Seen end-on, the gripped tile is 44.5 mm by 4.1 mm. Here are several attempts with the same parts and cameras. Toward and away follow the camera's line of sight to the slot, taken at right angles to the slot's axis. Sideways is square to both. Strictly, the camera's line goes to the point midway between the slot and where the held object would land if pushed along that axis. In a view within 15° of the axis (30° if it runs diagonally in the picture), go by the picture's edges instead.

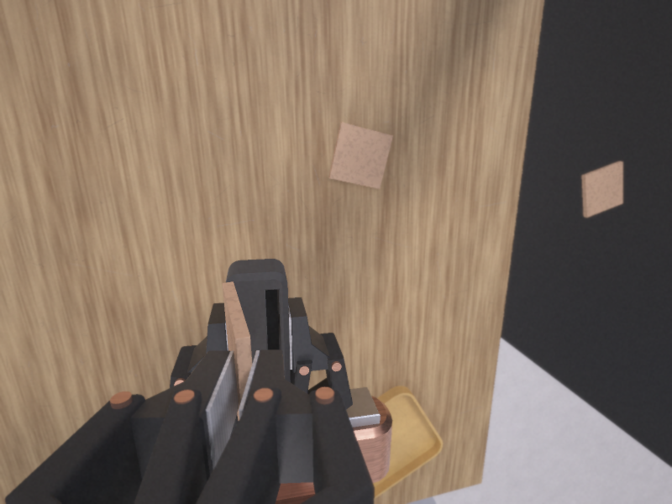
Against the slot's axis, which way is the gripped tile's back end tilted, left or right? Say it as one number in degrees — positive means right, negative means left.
9
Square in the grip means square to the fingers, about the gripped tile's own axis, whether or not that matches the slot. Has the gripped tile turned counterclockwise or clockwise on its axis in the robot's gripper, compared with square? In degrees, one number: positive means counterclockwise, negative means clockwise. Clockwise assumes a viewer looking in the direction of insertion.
0
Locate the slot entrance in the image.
[273, 338]

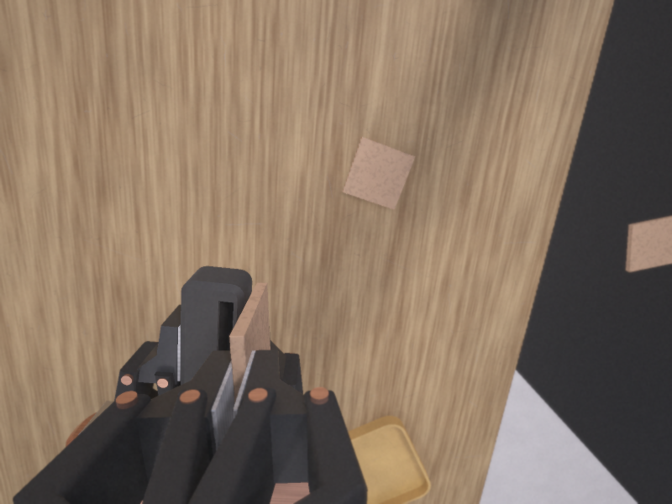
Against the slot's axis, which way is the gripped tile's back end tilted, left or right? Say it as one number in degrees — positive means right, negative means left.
-1
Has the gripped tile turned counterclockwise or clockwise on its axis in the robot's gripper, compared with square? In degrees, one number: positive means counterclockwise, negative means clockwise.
0
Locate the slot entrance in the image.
[224, 351]

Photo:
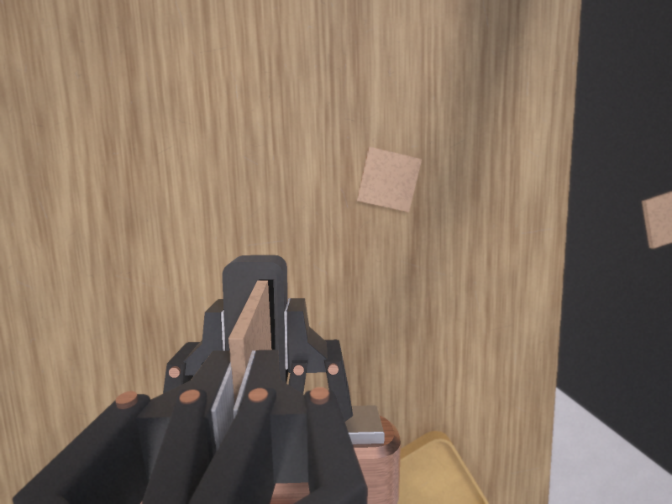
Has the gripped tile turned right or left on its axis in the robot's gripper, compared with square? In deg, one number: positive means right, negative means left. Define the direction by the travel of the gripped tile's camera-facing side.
0
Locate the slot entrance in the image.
[268, 332]

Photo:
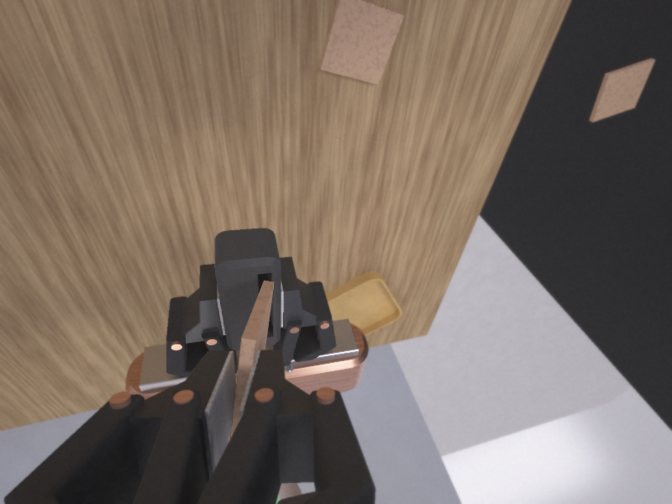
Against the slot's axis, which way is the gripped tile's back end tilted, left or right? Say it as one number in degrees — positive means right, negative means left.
-11
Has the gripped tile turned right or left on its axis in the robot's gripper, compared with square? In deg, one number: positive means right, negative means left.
10
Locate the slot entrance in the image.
[266, 309]

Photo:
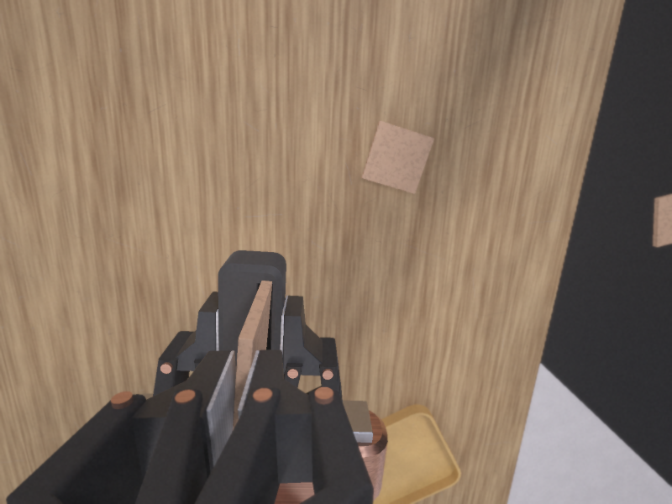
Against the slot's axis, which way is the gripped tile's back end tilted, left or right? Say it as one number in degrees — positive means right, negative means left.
0
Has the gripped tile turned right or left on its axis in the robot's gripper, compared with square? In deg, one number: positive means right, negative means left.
7
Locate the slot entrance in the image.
[263, 335]

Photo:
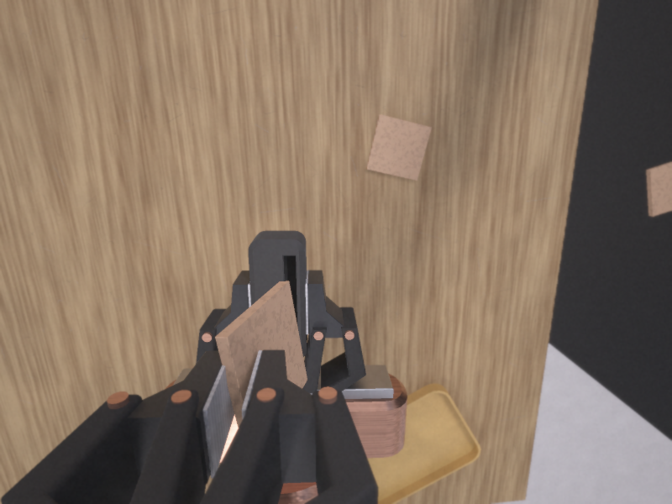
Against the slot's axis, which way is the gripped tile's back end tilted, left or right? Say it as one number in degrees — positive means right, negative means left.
-18
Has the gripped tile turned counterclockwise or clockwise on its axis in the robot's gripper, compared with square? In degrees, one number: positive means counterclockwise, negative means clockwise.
9
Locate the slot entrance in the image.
[290, 302]

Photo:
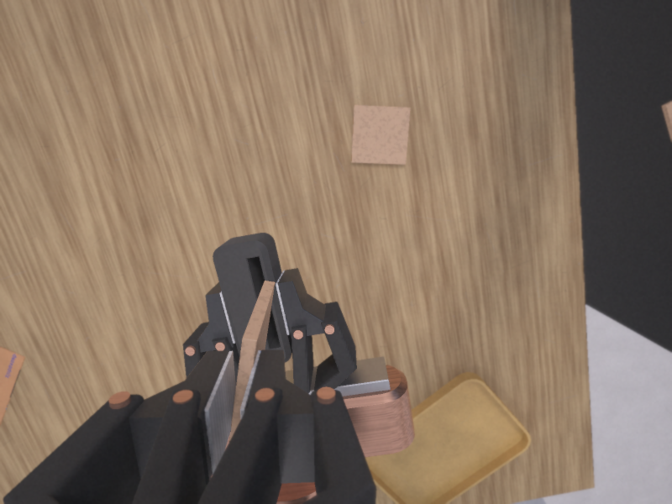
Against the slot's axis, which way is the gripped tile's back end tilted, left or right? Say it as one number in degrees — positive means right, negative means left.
4
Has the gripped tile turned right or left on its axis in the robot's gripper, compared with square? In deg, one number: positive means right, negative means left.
10
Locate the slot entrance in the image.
[264, 304]

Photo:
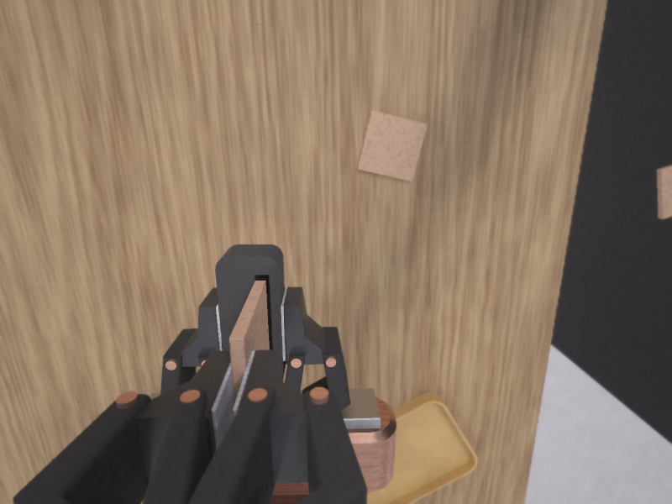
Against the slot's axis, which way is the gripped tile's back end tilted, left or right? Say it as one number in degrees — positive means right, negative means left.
0
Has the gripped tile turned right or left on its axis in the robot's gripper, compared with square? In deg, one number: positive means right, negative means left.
0
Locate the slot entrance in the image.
[264, 326]
